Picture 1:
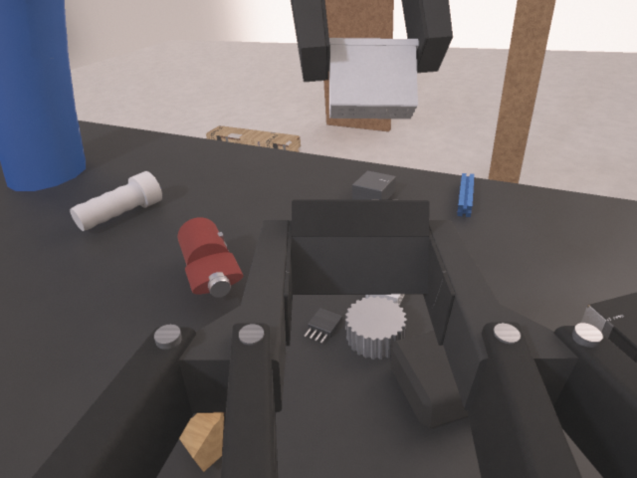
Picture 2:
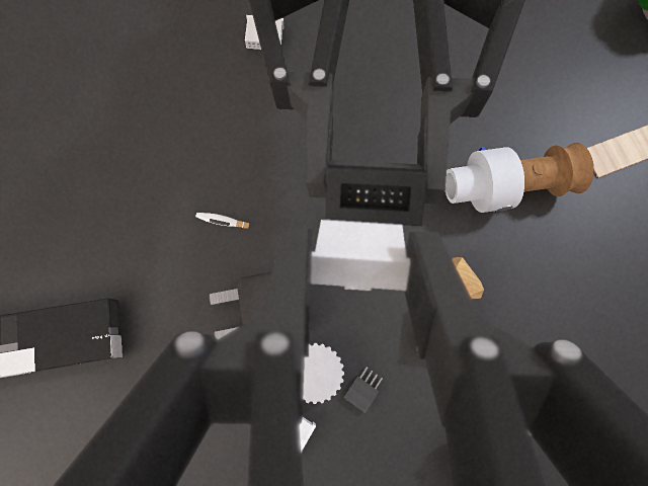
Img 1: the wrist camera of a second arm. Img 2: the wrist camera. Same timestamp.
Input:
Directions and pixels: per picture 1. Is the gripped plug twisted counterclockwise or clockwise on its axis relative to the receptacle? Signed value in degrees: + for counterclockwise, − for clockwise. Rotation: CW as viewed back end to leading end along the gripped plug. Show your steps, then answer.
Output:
Across its leading end, its midline runs from (330, 112) to (414, 113)
Matched to the receptacle, that would run from (330, 111) to (414, 113)
So it's rolled about 0°
Answer: 0

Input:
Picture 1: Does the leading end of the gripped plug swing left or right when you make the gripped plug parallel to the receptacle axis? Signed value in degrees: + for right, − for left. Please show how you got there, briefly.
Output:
Leading end at (372, 112)
20 mm back along its center line: (371, 48)
If it were straight, that would be at (373, 39)
The difference has a component of 1.7 px left
At about 3.53 px/mm, that's 1.7 / 3.53 = 0.5 mm
Its back end leans asin(0.5 / 20) = 1° that way, so its leading end points right
Answer: -1

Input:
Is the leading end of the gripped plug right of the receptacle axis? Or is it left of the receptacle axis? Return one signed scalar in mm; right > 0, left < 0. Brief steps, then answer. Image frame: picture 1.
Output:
Leading end at (372, 112), receptacle at (356, 199)
Gap along the axis ≈ 24.6 mm
Pushed straight in, it lands at (371, 199)
Its miss has a component of 14.6 px right
Scale that way ≈ 3.6 px/mm
Offset = 14.6 / 3.6 = 4.1 mm
Answer: 4.1

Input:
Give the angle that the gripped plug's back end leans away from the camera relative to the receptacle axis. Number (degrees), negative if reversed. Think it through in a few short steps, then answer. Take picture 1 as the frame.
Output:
If it were straight, the gripped plug would be seen about 101° from end-on
It's seen about 116° from end-on
Its back end leans 116 - 101 = 15° farther from the camera, so its leading end points closer to the camera
Answer: 15

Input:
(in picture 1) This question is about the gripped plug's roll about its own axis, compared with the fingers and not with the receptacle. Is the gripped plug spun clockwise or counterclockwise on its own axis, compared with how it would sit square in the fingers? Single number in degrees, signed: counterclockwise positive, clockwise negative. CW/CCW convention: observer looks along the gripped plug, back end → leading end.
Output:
1
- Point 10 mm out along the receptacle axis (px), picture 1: (357, 162)
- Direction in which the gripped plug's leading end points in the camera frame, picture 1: [-0.01, 0.98, -0.19]
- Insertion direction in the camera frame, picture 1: [0.00, 1.00, 0.07]
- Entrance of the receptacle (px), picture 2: (375, 197)
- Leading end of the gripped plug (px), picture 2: (360, 234)
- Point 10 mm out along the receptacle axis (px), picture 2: (376, 203)
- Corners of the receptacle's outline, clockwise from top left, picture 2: (341, 183), (411, 186), (409, 211), (339, 207)
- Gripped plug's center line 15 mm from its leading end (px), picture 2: (359, 262)
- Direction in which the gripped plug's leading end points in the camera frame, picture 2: [0.09, -0.51, 0.86]
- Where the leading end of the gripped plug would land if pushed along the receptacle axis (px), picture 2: (359, 215)

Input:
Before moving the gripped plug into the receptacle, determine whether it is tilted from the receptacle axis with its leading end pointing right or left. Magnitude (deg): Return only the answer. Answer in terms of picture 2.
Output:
1° right
